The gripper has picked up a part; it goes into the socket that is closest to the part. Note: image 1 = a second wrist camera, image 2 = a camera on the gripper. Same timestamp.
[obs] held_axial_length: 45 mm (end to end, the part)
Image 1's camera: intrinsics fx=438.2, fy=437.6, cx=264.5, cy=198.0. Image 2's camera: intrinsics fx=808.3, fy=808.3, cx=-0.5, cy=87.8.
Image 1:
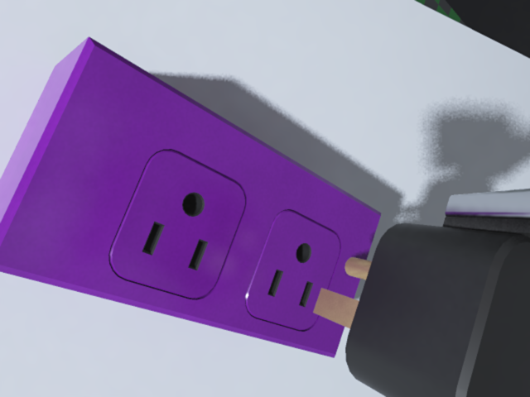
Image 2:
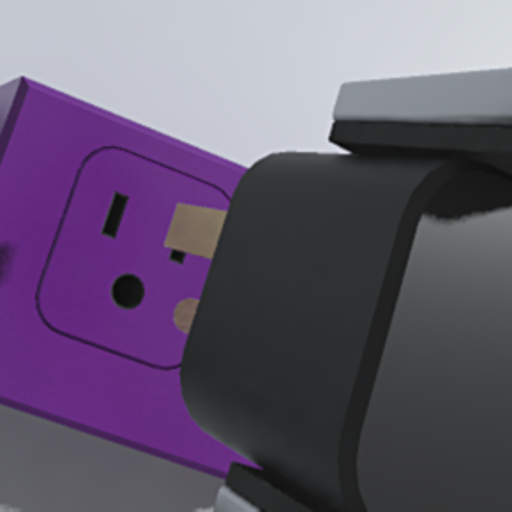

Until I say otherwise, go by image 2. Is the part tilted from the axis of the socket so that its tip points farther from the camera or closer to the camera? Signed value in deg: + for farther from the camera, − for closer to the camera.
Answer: -7.1
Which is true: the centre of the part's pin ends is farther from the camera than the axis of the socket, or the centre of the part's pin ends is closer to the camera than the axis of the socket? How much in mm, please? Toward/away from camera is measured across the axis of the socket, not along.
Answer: farther, 1.2 mm
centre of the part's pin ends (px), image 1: [343, 287]
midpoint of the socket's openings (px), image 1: [297, 272]
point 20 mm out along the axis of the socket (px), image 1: [347, 288]
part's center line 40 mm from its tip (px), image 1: [490, 335]
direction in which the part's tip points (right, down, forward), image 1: [-0.49, -0.03, 0.87]
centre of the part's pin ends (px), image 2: [199, 274]
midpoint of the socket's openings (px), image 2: [139, 257]
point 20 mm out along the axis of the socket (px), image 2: [191, 273]
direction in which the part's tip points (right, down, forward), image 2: [-0.32, 0.05, 0.95]
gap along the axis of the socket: 19.9 mm
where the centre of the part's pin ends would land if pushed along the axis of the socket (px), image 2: [146, 258]
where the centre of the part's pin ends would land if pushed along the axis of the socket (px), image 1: [293, 271]
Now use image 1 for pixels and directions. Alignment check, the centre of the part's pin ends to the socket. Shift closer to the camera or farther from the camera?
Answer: farther
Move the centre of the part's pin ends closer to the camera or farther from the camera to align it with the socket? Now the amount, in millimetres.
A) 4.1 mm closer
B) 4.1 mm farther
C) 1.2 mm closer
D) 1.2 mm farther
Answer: D
